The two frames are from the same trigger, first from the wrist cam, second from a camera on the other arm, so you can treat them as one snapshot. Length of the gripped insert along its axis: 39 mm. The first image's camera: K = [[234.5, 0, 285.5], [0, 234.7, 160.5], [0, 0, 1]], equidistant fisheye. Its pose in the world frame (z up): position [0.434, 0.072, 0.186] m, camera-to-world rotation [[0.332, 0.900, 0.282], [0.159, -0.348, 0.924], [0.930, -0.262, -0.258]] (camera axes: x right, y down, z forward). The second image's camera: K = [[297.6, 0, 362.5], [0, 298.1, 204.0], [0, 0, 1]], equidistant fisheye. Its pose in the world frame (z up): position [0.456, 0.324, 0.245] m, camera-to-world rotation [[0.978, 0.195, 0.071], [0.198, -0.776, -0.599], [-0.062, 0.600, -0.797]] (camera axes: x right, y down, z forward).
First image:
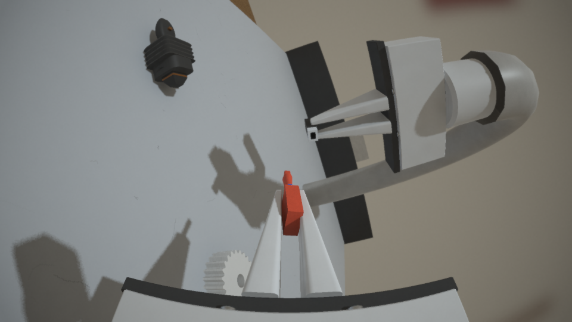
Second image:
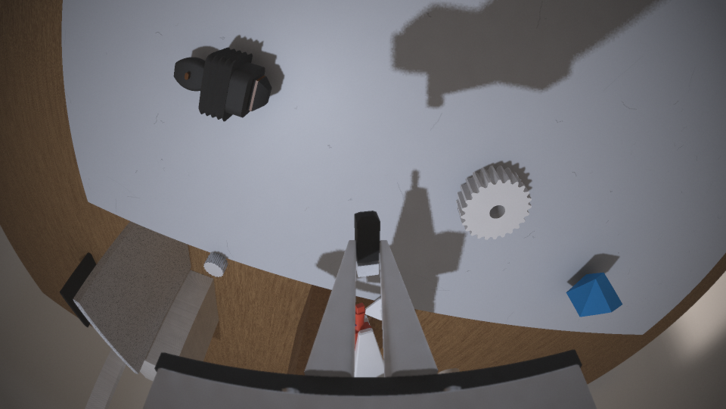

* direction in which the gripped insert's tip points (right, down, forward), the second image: [0.02, -0.89, -0.46]
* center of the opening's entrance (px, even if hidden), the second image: (366, 270)
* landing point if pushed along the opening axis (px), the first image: (284, 139)
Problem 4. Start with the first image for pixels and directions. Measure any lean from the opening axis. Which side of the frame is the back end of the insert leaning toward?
Right
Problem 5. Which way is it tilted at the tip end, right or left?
left
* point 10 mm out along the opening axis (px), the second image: (366, 287)
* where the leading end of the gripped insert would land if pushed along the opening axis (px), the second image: (358, 241)
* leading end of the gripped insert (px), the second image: (359, 305)
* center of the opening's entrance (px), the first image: (313, 135)
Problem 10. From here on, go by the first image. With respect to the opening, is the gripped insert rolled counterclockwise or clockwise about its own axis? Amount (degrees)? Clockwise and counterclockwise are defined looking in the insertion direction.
Can't tell exactly from this view: somewhere between 40° clockwise and 10° clockwise. I'd look again from closer, or from another side.
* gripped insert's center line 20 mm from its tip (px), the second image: (359, 327)
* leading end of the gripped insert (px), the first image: (286, 174)
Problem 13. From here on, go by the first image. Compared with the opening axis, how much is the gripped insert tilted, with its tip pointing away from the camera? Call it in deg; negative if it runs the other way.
+2
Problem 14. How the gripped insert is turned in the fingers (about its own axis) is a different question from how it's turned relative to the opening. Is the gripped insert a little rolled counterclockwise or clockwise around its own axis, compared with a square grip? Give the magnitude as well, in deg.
Can't tell exactly from this view: somewhere between 28° clockwise and 3° counterclockwise. A closer look or another angle would help.
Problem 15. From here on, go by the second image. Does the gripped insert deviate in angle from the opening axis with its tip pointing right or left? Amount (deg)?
right, 1°
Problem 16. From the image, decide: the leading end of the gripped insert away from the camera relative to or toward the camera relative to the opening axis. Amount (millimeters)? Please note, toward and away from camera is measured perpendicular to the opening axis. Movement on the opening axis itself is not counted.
away, 19.8 mm
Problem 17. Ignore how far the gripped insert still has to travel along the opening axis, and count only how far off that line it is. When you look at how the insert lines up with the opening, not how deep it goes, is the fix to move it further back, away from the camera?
No
